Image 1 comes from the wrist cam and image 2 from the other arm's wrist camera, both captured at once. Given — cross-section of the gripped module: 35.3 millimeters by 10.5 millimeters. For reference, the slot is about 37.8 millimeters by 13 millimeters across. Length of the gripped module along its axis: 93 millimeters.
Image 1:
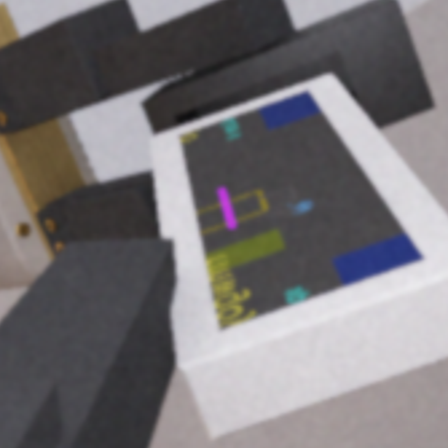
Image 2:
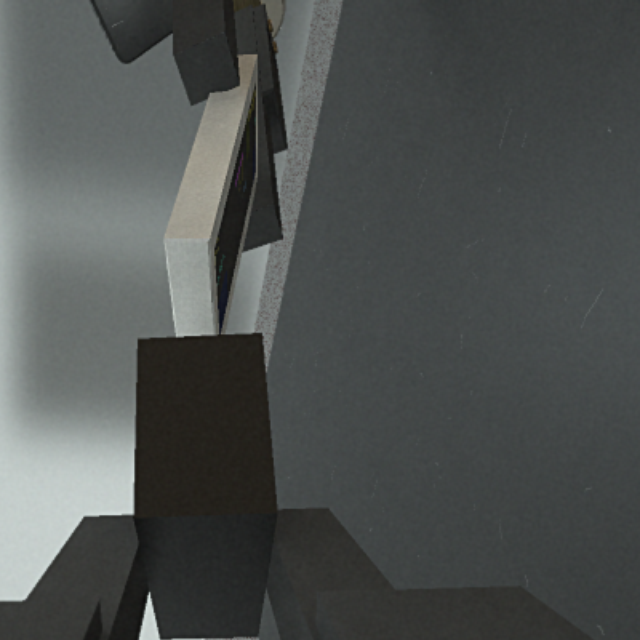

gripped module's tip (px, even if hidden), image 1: (249, 131)
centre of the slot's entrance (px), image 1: (267, 112)
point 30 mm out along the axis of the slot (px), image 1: (261, 132)
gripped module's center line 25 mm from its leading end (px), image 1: (266, 171)
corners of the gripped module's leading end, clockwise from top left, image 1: (153, 138), (329, 76), (343, 124), (171, 184)
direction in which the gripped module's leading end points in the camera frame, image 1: [-0.13, -0.41, 0.90]
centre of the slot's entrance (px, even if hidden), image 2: (201, 418)
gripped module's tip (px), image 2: (192, 309)
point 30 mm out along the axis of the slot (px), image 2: (198, 320)
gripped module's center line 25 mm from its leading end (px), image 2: (208, 248)
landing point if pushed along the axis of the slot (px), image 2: (195, 412)
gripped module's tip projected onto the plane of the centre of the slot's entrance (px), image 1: (256, 110)
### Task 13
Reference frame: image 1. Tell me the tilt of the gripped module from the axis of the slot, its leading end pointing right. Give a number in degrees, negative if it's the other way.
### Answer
-9.4
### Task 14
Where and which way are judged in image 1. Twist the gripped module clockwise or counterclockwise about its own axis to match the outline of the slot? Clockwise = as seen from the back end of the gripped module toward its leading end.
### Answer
counterclockwise
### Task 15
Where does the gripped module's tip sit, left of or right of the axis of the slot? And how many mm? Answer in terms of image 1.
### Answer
2.2 mm left
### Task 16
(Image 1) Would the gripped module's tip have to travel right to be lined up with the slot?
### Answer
yes
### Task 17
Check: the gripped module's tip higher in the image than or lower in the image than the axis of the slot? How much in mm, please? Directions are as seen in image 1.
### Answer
0.5 mm higher
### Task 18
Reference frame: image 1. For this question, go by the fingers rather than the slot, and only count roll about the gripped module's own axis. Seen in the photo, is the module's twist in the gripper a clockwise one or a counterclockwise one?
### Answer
It's a counterclockwise twist.
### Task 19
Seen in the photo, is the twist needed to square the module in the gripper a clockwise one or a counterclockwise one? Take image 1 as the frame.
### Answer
It's a clockwise twist.
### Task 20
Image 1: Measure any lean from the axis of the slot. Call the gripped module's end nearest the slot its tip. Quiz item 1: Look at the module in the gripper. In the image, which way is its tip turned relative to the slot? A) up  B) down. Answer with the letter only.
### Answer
A
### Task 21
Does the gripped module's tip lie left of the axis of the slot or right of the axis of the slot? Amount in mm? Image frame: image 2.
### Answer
1.2 mm left
